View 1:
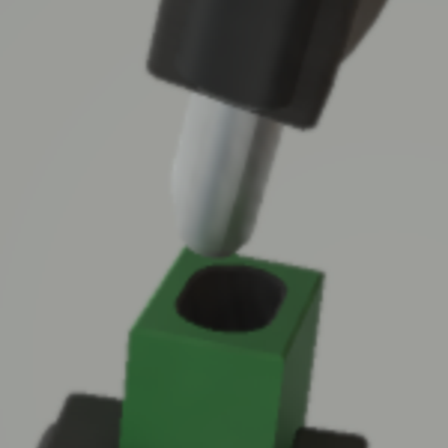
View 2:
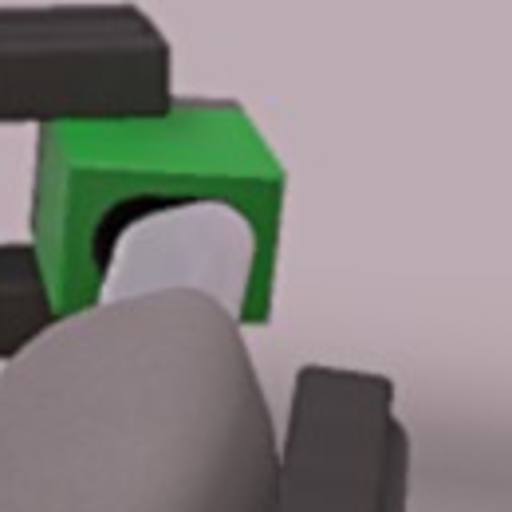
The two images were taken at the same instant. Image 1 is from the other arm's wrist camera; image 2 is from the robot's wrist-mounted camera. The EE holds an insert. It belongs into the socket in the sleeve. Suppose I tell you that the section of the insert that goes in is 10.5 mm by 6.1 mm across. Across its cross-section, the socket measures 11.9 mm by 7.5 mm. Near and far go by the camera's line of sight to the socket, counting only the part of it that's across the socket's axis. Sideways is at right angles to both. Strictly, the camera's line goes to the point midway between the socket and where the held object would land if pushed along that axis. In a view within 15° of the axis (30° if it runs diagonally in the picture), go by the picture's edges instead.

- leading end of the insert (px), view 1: [207, 220]
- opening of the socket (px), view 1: [231, 297]
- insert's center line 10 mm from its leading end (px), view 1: [233, 125]
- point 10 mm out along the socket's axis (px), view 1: [243, 185]
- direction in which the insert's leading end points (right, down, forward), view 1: [-0.26, 0.68, 0.68]
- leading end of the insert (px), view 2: [188, 238]
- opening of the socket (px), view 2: [171, 246]
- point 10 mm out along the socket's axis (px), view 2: [191, 287]
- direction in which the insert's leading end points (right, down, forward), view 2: [0.06, -0.46, 0.89]
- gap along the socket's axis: 6.4 mm
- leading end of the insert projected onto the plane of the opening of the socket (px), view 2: [176, 213]
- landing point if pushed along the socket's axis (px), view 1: [200, 290]

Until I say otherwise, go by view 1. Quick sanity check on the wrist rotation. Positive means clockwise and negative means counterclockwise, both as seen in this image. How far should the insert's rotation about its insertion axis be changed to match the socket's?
25°

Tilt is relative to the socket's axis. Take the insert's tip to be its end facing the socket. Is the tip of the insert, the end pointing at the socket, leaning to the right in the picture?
No

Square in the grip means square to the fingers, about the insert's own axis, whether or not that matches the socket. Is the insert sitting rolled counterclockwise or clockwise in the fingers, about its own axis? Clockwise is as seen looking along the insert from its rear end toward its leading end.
counterclockwise

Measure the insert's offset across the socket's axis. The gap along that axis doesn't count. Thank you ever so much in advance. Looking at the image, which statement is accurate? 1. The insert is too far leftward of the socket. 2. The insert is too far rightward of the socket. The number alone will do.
1

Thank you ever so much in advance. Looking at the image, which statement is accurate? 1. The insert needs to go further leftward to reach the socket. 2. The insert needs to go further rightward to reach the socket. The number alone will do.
2

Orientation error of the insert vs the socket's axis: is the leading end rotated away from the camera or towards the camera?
away

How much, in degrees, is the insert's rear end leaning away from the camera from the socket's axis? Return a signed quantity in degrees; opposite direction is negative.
-16
